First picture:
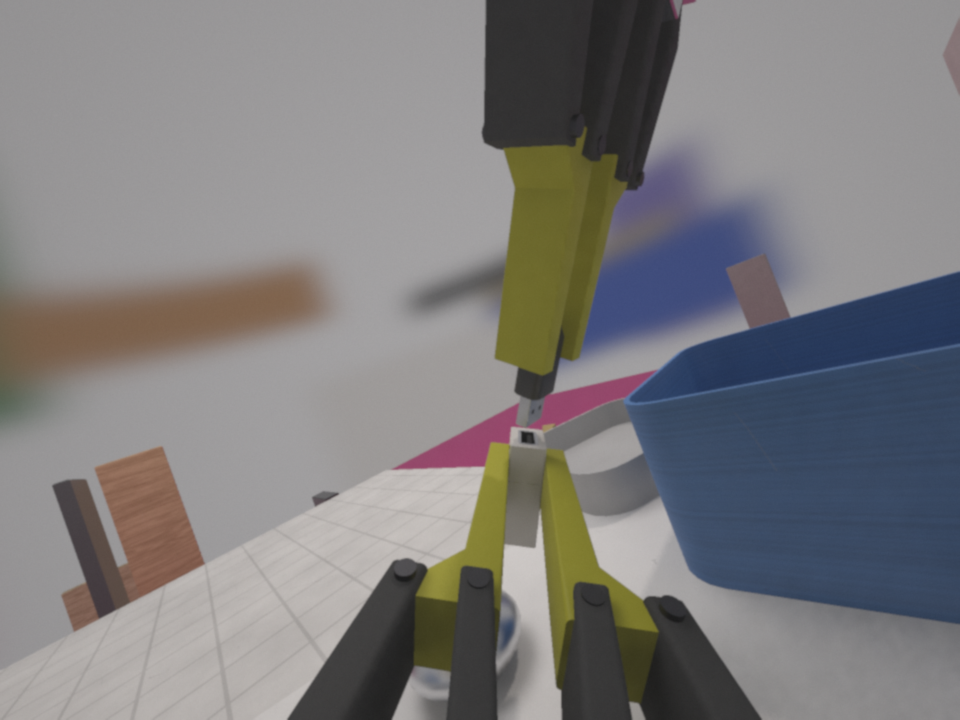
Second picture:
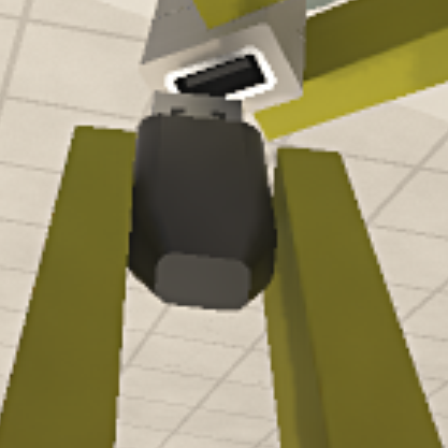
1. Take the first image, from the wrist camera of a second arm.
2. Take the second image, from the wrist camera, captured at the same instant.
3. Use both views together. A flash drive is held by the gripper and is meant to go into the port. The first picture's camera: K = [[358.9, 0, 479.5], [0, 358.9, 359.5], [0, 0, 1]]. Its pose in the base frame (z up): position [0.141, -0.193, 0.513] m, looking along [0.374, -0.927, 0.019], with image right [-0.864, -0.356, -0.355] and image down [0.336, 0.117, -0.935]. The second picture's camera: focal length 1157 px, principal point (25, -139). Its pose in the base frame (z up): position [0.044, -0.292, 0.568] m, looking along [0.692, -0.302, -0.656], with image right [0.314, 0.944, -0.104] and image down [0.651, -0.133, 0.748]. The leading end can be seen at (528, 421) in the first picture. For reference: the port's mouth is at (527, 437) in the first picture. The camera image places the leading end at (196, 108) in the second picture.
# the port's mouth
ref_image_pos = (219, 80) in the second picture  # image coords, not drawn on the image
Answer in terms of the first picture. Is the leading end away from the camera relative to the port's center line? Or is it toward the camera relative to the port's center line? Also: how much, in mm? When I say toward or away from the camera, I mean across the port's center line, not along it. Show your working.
The first picture: leading end at (528, 421), port at (527, 437)
The second picture: leading end at (196, 108), port at (219, 80)
Let g be the gap along the axis, d the offset away from the first picture's camera, and s the offset to the right in the first picture
s ≈ -0.3 mm
In the first picture it looks 6.0 mm out along the axis: 0.94 g + 0.34 d = 6.0
In the second picture it looks -2.5 mm across the axis (right is positive): -0.87 d - 0.49 s = -2.5
Solving: g = 5.3 mm, d = 3.0 mm
Final answer: Away, 3.0 mm

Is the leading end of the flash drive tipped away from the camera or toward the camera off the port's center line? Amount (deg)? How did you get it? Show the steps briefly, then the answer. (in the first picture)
If it were straight, the flash drive would be seen about 72° from end-on
It's seen about 63° from end-on
Its rear end leans 72 - 63 = 9° toward the camera, so its leading end points away from the camera
Final answer: Away, 9°

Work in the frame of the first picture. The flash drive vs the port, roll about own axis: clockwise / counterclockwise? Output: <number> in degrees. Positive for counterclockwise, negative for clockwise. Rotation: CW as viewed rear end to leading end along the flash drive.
-30

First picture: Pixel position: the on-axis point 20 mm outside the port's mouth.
(532, 385)

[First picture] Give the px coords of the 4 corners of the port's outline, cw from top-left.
(520, 430), (533, 432), (535, 444), (521, 442)

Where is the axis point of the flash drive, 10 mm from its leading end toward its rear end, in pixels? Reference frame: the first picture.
(533, 397)

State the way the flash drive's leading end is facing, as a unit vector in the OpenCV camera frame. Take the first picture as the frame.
[-0.12, 0.94, 0.31]

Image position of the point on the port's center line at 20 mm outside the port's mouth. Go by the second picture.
(205, 167)

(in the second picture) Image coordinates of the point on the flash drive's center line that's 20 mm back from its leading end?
(198, 184)

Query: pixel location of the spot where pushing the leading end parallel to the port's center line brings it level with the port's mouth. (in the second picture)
(200, 87)

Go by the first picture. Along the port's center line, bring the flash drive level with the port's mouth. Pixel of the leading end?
(527, 434)
